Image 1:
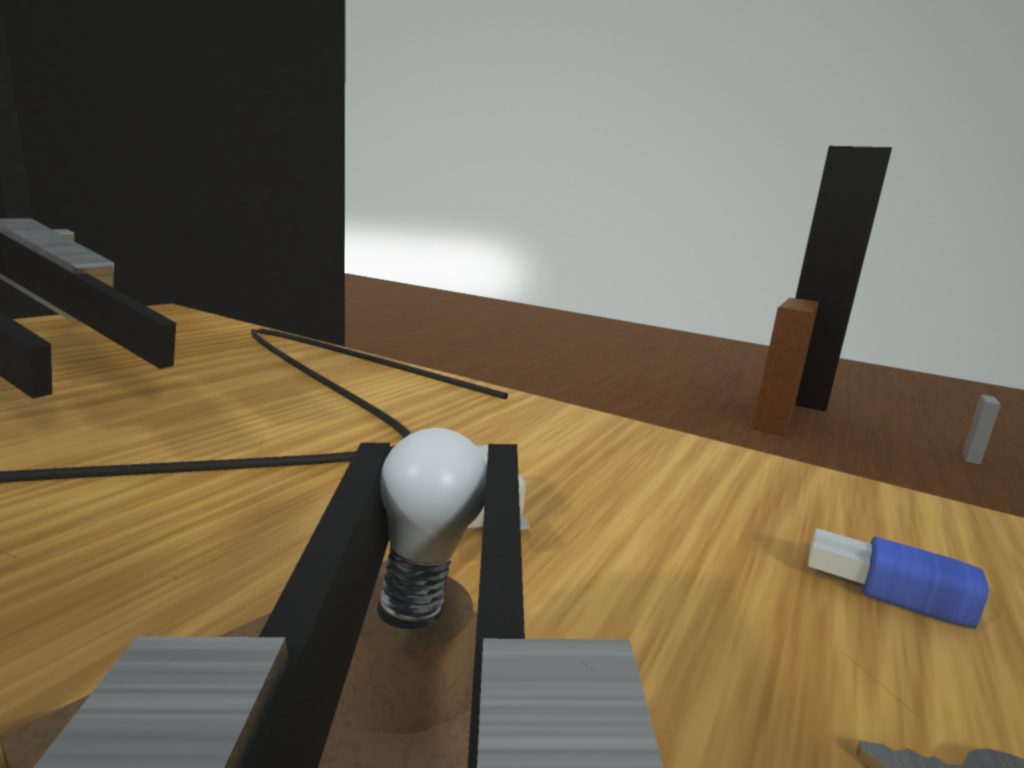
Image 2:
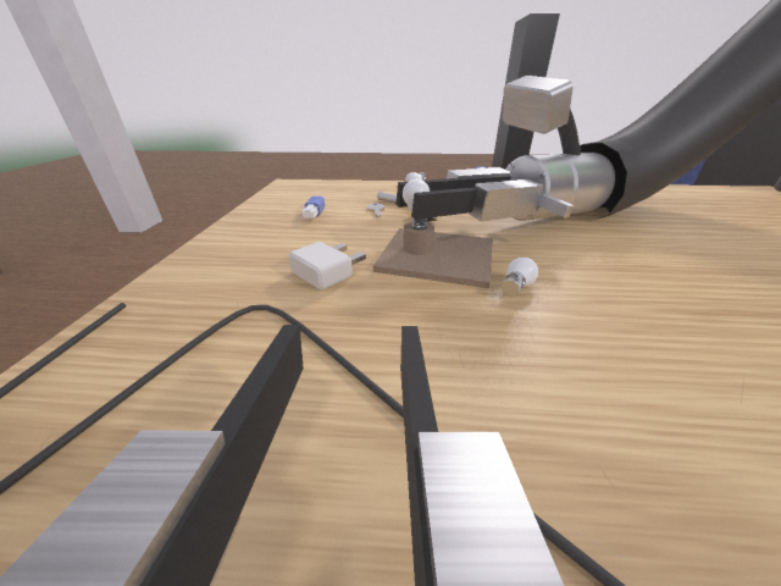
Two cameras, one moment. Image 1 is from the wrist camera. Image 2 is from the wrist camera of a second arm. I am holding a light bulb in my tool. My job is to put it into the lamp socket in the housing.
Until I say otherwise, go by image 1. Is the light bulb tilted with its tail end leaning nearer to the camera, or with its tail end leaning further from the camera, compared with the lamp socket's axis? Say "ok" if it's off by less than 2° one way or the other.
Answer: further
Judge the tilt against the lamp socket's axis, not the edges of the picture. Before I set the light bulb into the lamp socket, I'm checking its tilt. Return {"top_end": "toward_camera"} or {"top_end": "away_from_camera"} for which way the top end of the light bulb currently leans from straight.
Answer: {"top_end": "away_from_camera"}
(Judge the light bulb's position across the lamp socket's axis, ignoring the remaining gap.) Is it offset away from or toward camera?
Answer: Toward
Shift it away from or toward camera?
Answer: Away
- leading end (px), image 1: (410, 604)
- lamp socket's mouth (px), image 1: (410, 606)
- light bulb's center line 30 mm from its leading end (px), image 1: (440, 455)
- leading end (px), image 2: (420, 225)
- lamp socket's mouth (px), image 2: (419, 227)
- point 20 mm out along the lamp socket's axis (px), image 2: (420, 201)
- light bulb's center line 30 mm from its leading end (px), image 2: (415, 186)
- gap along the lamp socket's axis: 1 mm
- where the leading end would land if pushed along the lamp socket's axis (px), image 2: (420, 226)
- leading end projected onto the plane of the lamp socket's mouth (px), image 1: (410, 609)
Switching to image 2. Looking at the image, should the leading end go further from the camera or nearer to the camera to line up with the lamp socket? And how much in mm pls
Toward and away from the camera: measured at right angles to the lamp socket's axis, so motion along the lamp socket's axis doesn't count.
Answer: nearer, 1 mm
